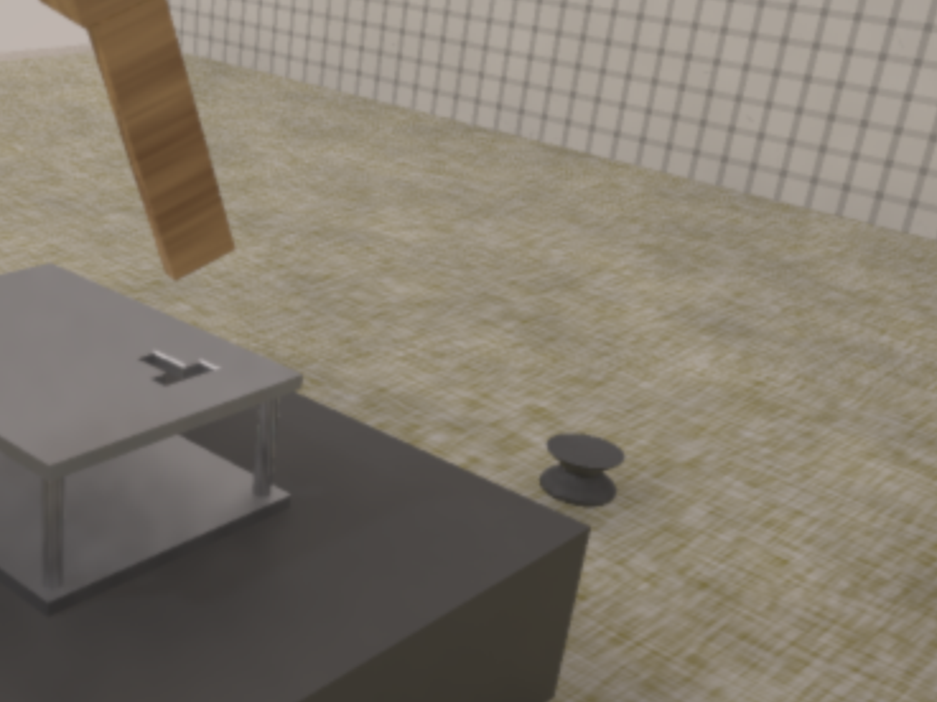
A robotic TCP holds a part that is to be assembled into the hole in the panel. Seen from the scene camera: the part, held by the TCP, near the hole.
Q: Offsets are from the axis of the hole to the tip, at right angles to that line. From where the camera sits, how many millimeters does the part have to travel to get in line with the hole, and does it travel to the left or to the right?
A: 4 mm, to the left

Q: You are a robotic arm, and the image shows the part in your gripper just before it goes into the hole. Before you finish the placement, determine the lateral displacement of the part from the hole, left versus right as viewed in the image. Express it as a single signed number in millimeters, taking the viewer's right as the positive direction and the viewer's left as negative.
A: +4 mm

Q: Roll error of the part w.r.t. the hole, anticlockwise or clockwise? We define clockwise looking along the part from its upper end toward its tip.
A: Clockwise

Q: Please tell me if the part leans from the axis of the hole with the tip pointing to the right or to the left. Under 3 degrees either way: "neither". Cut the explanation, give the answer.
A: Right

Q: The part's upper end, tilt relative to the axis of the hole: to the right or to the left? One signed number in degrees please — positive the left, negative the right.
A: +17

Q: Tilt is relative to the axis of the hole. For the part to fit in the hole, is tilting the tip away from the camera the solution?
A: No

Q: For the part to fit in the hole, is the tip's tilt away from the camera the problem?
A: Yes
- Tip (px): (189, 251)
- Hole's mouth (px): (167, 364)
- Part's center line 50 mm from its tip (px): (132, 63)
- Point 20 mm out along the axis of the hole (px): (171, 290)
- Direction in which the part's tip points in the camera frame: [0.25, 0.74, 0.62]

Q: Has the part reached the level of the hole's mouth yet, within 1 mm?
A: No
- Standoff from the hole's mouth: 30 mm
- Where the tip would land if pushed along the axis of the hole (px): (182, 366)
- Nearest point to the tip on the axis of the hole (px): (173, 250)
